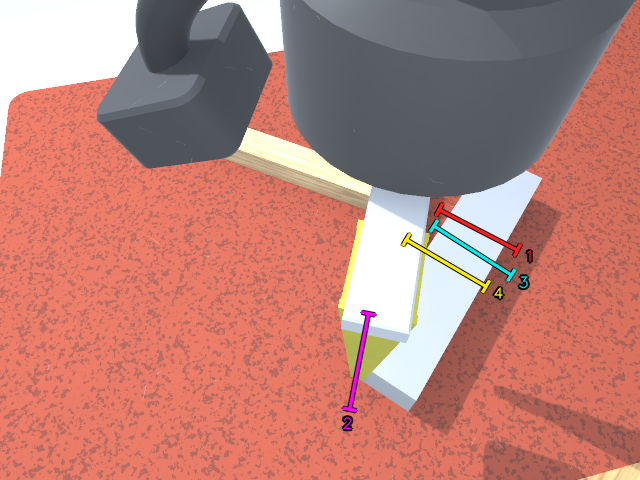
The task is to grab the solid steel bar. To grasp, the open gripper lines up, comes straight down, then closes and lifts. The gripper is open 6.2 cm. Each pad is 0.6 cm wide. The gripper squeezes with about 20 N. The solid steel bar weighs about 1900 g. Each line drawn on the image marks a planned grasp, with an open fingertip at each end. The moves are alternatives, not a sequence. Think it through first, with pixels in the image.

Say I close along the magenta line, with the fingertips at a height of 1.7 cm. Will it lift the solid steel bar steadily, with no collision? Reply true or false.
Open fingertips: [349, 409] and [368, 313]
Way in: clear.
The fingers overlap it by 1.3 cm from their tips.
They meet a corner or a slope.
That's too steep for friction to hold.
Answer: false

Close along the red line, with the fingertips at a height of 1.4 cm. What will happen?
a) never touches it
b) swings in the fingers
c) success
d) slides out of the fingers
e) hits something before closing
Open fingertips: [439, 209] and [517, 250]
Way in: clear.
The fingers overlap it by 1.7 cm from their tips.
Width at the pads: 4.1 cm
Once gripped, the pads press on it head-on.
Weight: about 1900 g
Center of mass: [452, 269], 4.1 cm horizontally from the middle of where it's gripped
That's more twist than the pads can resist.
Answer: b
